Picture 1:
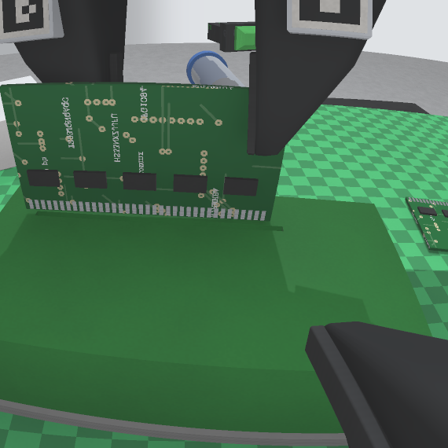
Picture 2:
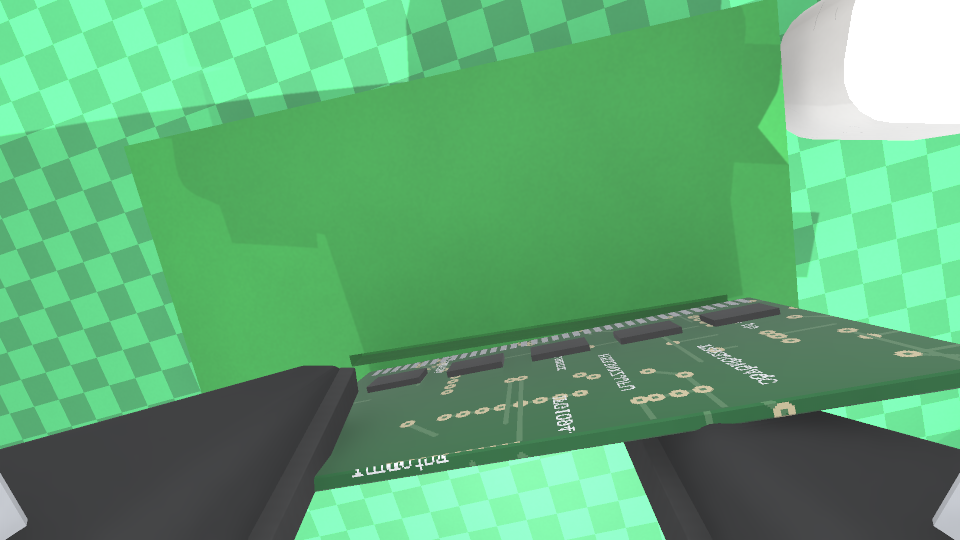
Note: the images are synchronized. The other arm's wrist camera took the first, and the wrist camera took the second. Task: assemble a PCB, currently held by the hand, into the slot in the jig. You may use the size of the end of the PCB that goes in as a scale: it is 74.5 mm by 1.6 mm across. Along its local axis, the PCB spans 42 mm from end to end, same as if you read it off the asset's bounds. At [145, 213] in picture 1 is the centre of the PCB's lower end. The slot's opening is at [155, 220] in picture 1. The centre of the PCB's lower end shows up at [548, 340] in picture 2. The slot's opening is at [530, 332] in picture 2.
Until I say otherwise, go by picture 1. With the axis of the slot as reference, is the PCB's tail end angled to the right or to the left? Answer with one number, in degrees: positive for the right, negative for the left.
0

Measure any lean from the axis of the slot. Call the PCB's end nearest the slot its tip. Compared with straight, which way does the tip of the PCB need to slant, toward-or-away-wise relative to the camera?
Toward the camera

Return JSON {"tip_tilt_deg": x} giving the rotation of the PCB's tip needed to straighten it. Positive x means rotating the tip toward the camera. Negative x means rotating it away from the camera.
{"tip_tilt_deg": 7}

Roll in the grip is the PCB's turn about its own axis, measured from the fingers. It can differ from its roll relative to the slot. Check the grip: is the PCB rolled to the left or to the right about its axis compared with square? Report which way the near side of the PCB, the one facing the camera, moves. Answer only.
right

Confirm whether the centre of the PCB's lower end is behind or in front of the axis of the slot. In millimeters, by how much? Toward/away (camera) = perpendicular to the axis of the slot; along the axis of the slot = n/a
2 mm behind

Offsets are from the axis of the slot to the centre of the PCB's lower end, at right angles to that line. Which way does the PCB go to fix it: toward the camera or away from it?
Toward the camera, 2 mm.

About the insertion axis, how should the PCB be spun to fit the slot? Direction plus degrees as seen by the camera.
CW 3°

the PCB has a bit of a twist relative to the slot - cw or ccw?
ccw

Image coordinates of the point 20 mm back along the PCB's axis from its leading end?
[144, 156]

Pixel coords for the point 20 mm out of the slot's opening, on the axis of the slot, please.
[154, 159]

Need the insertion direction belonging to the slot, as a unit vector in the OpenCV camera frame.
[0.03, 0.82, 0.57]

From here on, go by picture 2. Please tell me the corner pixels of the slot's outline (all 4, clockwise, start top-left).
[352, 355], [722, 295], [724, 307], [355, 366]

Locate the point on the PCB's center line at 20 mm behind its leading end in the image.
[556, 371]

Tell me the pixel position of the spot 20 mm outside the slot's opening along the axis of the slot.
[537, 375]

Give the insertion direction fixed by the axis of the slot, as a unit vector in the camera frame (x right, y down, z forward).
[0.07, -0.17, 0.98]

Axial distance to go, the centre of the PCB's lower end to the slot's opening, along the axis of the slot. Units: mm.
1 mm

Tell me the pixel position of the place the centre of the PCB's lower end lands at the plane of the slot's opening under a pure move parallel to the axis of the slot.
[548, 338]

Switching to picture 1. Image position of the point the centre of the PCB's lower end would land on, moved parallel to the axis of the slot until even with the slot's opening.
[145, 216]

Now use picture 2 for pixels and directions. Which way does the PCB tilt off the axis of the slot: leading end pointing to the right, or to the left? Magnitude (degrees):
1° right
